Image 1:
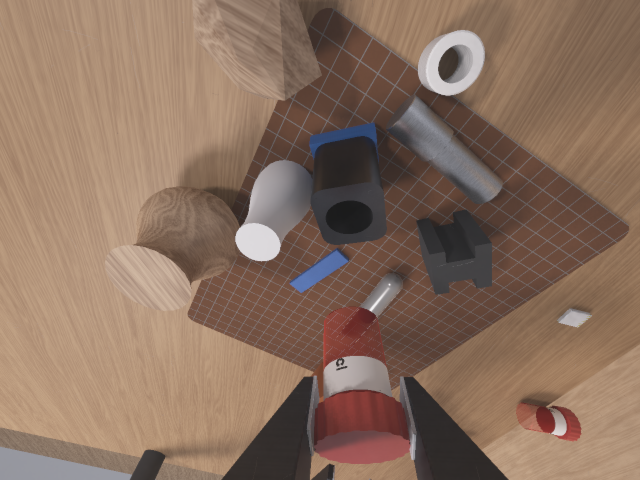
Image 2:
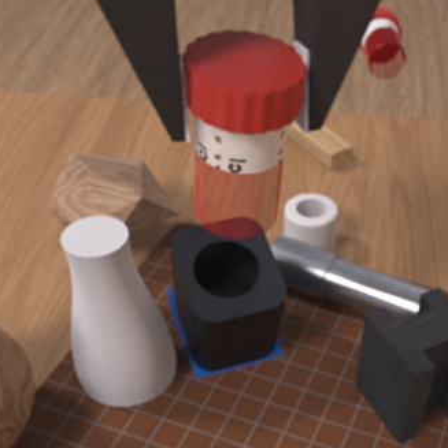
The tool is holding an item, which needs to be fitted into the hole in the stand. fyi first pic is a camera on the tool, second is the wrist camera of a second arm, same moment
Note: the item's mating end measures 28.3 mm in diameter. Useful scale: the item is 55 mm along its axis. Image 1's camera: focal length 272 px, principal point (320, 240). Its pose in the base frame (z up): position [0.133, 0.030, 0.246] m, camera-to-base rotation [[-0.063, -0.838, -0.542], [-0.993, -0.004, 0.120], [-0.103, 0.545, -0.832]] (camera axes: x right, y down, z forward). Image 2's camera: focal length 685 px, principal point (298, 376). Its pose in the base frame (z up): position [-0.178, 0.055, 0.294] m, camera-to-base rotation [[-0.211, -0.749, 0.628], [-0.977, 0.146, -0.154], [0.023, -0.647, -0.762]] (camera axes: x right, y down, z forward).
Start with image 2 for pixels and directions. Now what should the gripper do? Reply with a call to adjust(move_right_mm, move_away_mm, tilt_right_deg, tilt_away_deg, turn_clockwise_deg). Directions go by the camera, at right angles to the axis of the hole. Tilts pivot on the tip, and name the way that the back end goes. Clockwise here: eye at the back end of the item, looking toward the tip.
adjust(-2.3, 16.9, 0, -13, 0)
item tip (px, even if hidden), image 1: (350, 322)
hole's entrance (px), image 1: (349, 218)
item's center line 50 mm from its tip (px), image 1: (360, 433)
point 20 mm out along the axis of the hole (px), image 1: (350, 243)
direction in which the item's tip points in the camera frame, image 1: [0.01, -0.59, 0.80]
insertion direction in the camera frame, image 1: [0.04, -0.76, 0.65]
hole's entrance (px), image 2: (226, 268)
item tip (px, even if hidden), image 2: (236, 213)
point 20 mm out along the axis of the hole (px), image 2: (228, 241)
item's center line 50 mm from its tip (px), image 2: (244, 76)
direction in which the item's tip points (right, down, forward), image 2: [-0.12, 0.61, 0.78]
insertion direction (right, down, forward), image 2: [-0.13, 0.41, 0.90]
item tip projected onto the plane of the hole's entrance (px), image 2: (230, 302)
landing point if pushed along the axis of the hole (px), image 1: (347, 236)
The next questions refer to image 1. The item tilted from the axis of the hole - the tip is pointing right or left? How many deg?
left, 2.6°
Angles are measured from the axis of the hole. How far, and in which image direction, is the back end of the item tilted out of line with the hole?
2.6° to the right
